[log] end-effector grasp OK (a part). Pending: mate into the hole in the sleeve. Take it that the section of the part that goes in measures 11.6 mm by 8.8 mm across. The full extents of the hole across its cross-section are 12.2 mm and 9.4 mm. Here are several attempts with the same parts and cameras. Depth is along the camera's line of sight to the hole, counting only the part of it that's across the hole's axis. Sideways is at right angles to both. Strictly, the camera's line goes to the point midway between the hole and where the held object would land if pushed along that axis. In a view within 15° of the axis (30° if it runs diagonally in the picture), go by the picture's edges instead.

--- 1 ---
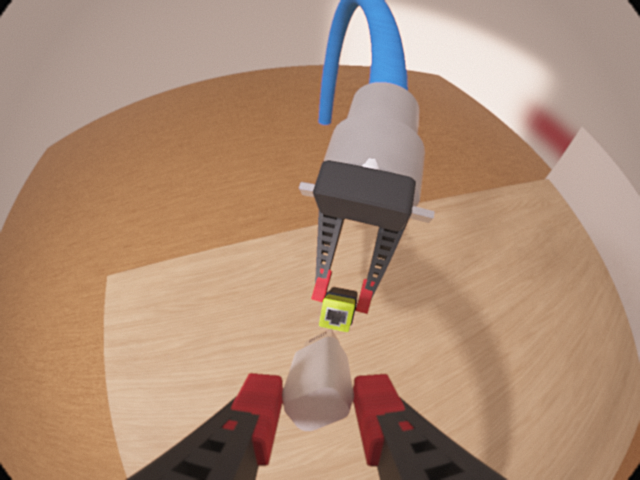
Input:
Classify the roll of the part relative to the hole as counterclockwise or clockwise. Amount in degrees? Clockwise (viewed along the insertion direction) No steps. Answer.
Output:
Counterclockwise, 40°

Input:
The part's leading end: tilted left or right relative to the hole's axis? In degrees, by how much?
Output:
Left, 8°

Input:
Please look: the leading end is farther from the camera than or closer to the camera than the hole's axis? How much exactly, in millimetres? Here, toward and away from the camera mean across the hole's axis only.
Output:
Closer, 5 mm
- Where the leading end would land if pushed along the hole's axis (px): [338, 307]

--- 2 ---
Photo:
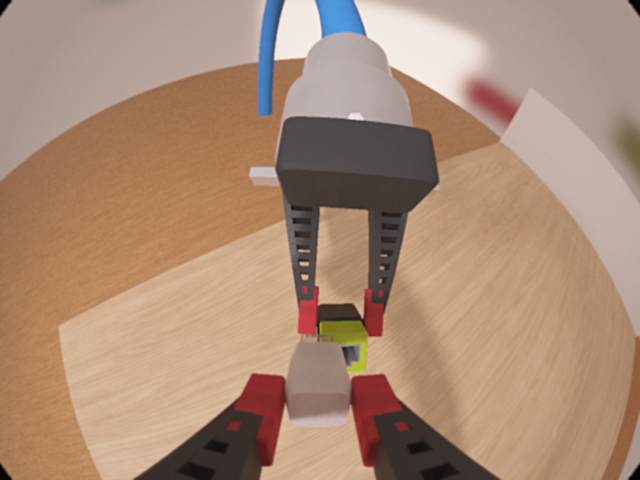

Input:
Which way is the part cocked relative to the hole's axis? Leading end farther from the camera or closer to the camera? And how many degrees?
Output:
Farther, 1°

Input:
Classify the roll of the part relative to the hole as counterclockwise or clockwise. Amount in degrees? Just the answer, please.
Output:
0°

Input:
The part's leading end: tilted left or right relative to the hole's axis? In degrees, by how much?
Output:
Left, 1°

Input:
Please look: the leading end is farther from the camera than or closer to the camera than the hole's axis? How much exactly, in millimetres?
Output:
Closer, 9 mm
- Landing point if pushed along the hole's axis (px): [316, 336]

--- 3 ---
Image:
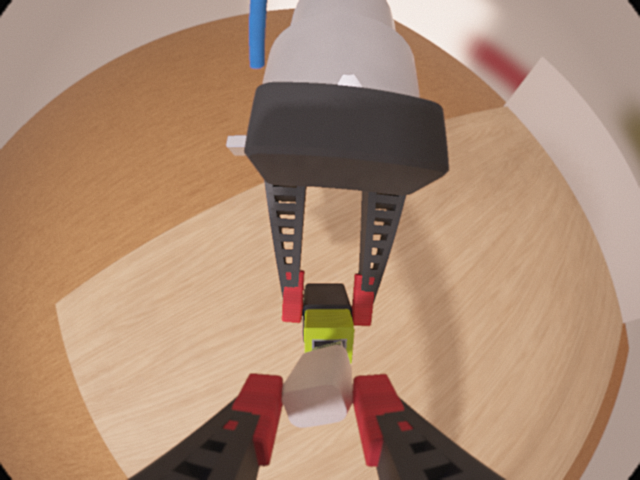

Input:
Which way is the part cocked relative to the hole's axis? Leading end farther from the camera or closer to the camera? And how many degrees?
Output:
Farther, 20°

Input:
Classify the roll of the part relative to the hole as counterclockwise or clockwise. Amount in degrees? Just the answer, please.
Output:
Counterclockwise, 18°

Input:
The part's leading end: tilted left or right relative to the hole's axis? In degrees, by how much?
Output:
Right, 6°

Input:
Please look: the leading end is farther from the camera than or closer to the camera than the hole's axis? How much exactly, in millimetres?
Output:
0 mm
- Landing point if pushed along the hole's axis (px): [328, 348]

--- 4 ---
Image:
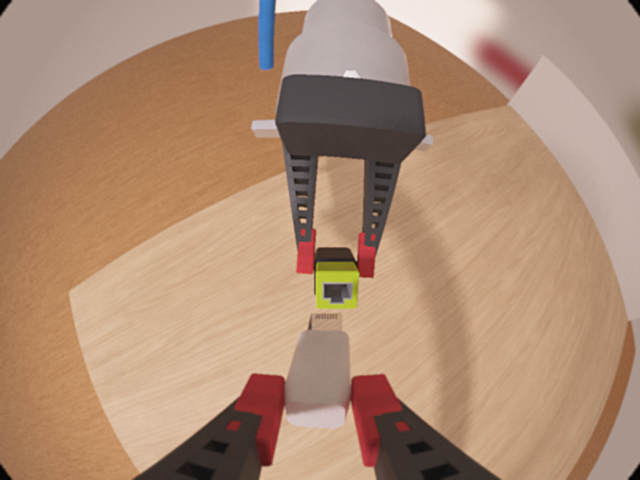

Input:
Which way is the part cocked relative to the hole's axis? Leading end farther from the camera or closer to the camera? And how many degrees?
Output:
Closer, 2°

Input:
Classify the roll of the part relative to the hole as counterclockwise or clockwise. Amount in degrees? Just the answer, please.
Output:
Counterclockwise, 2°

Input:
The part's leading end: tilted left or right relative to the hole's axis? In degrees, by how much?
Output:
Right, 5°

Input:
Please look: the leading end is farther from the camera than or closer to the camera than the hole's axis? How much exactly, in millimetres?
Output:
Farther, 2 mm
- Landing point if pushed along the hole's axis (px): [326, 295]

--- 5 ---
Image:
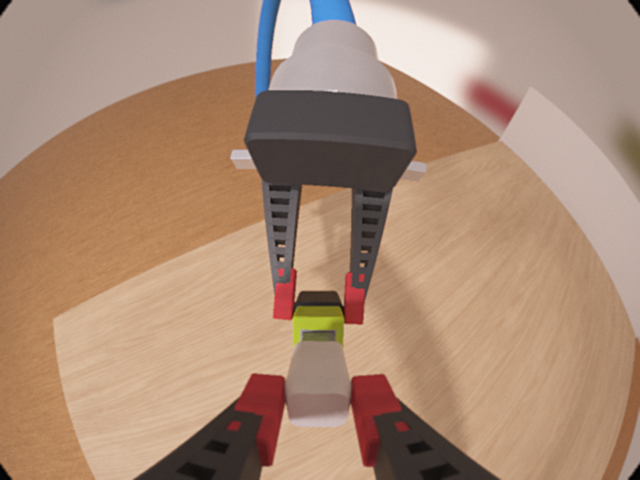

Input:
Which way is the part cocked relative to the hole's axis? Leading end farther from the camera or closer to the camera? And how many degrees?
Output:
0°

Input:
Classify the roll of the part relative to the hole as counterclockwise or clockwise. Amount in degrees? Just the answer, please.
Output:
0°

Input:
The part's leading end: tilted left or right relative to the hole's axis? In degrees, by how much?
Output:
0°

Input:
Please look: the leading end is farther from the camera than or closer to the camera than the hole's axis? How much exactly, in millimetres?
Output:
0 mm
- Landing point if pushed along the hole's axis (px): [318, 340]

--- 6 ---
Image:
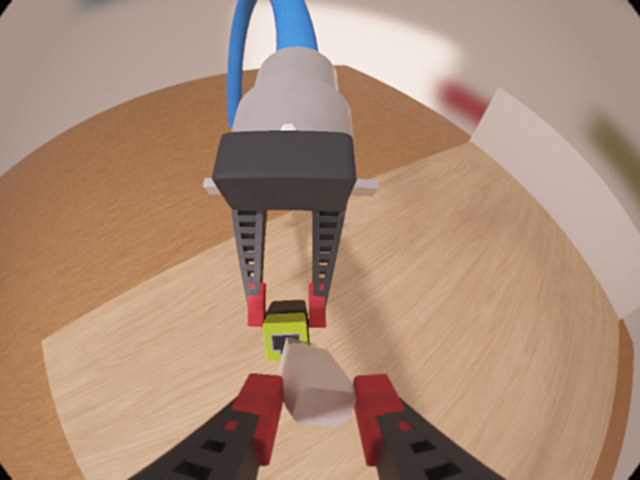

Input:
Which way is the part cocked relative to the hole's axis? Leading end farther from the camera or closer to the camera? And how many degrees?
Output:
Farther, 3°

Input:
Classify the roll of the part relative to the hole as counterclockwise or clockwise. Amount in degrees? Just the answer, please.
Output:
Clockwise, 19°

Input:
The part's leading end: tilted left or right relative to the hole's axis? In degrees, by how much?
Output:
Left, 7°

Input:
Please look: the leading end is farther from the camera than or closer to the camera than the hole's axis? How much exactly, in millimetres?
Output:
Closer, 4 mm
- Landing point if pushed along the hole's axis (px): [298, 334]

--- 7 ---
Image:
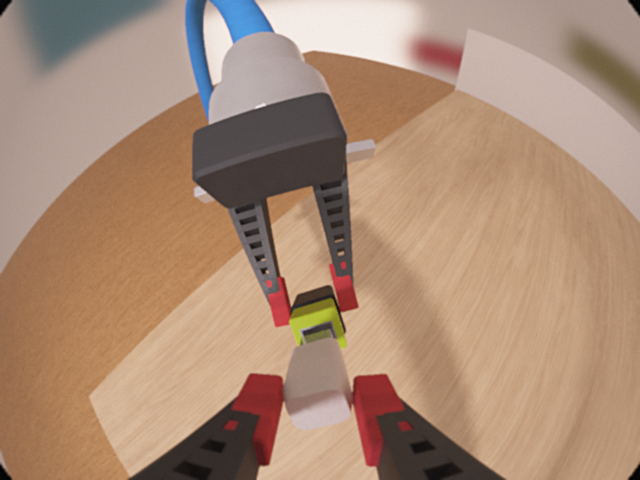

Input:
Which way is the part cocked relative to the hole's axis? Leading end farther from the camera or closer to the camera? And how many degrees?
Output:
0°

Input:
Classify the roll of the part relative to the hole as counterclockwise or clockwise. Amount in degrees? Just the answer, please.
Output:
0°

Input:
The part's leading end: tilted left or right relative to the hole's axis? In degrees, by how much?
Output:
0°

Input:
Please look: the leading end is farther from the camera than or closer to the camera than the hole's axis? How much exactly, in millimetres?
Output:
0 mm
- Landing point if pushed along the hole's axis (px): [318, 335]

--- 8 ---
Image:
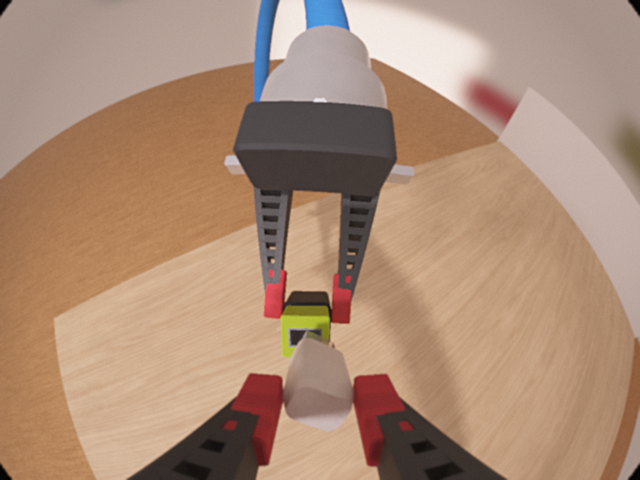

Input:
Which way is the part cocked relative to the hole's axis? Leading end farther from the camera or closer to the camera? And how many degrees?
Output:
Farther, 2°

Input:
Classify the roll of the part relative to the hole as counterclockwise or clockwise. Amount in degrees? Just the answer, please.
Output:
Clockwise, 26°

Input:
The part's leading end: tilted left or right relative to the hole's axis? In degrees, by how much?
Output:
Left, 1°

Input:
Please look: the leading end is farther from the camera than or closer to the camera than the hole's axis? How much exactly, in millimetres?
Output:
0 mm
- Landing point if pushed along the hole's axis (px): [316, 337]
